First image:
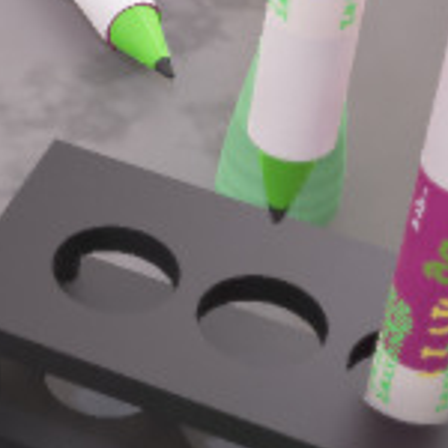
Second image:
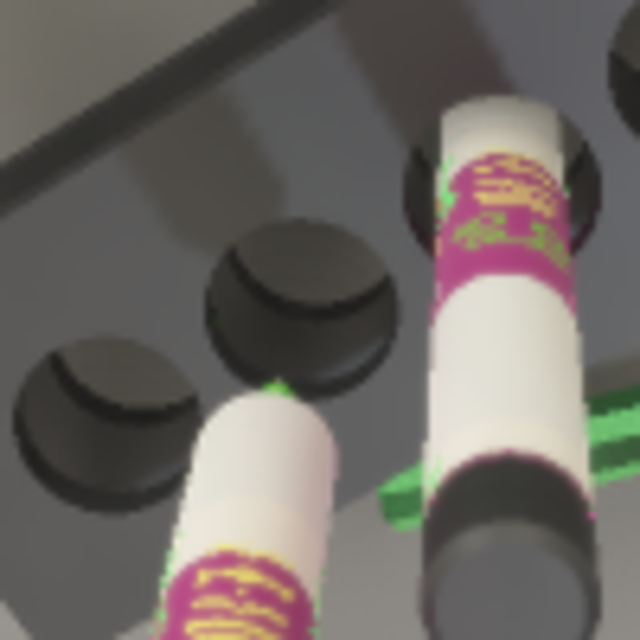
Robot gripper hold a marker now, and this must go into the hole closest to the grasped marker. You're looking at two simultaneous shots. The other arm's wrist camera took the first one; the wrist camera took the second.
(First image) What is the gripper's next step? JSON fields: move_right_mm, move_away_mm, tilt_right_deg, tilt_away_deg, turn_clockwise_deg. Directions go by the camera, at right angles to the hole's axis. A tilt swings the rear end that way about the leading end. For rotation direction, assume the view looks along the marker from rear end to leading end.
{"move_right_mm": 0.6, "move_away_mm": -0.6, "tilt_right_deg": 0, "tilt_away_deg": 0, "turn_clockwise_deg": 0}
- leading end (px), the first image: (275,221)
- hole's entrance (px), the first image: (261,320)
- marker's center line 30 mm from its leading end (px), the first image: (307,47)
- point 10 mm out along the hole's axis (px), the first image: (271,269)
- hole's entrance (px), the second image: (301,311)
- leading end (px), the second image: (279,385)
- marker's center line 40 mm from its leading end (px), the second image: (242,589)
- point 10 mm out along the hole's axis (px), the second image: (294,350)
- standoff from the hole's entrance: 18.3 mm
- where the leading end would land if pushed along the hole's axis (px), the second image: (293,311)
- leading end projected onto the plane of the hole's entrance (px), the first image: (258,316)
